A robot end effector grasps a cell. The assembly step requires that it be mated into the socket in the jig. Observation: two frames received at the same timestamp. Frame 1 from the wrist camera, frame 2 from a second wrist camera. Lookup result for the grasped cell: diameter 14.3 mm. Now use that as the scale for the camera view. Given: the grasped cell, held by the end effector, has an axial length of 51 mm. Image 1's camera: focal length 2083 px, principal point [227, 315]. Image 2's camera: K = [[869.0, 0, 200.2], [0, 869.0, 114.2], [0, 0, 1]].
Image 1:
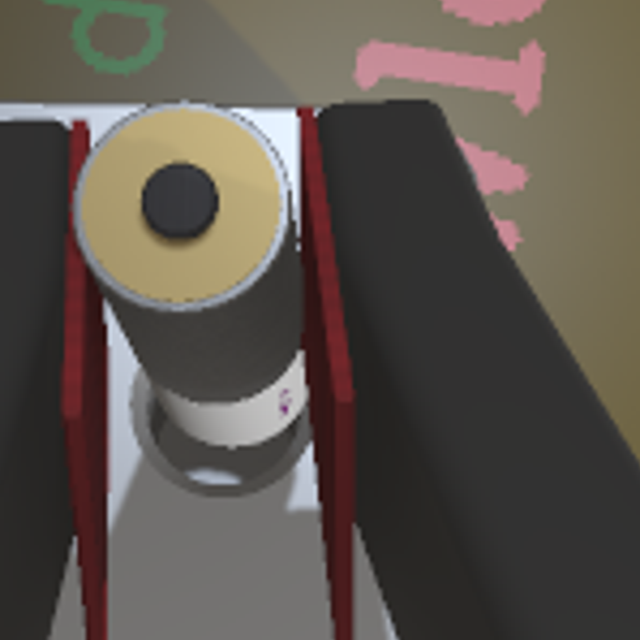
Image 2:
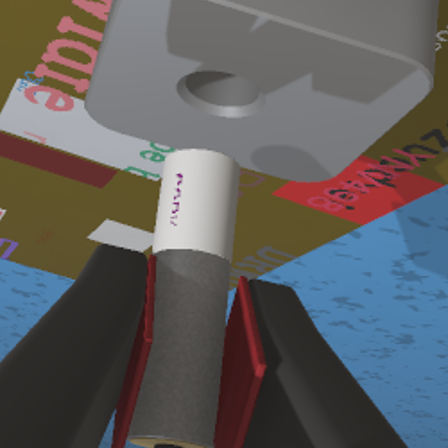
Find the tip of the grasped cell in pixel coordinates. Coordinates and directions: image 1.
[233, 366]
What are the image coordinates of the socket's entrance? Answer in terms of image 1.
[223, 404]
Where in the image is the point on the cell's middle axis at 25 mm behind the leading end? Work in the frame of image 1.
[211, 297]
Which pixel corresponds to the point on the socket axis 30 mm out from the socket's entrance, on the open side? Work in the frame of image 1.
[222, 327]
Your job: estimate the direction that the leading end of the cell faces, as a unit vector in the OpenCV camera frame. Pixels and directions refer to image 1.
[0.07, 0.23, 0.97]
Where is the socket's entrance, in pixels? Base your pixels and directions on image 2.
[221, 95]
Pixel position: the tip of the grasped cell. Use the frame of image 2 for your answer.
[202, 164]
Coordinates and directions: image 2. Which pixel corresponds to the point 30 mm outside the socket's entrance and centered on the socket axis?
[193, 239]
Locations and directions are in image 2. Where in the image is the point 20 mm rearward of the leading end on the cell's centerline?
[190, 266]
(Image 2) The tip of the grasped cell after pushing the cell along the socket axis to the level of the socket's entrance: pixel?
[216, 94]
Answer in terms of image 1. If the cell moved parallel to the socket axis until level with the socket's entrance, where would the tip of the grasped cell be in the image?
[233, 402]
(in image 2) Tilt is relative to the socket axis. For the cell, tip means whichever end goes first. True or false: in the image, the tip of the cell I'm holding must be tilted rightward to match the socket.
True
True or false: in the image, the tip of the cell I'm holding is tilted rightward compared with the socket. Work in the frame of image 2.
False
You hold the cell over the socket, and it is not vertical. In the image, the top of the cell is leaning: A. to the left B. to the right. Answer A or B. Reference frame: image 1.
A
